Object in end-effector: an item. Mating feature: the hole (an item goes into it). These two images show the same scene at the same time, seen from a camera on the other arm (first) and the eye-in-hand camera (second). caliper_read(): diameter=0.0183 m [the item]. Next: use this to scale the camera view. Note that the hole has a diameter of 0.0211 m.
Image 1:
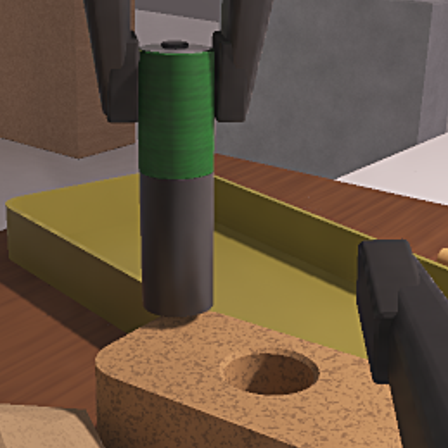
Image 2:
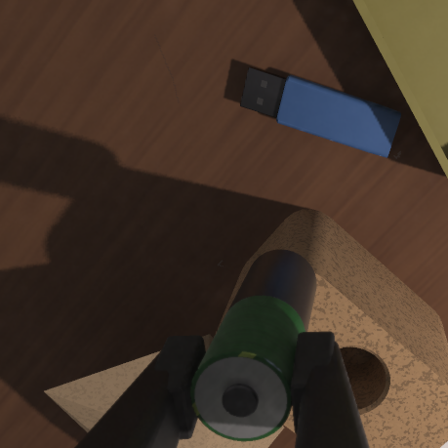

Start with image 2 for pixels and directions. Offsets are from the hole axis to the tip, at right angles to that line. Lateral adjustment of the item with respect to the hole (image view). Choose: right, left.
Right
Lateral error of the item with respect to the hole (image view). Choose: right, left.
Left
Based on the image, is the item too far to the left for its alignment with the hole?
Yes
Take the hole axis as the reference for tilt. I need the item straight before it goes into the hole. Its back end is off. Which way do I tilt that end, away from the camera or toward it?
Away from the camera.
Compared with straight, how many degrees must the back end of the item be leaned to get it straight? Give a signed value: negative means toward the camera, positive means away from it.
+2°
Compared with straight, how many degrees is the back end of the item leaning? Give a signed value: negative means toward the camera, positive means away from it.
-2°
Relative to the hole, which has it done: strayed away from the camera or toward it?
toward
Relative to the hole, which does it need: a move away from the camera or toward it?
away
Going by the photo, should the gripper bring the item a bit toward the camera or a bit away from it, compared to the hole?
A bit away from the camera, 29.3 mm.
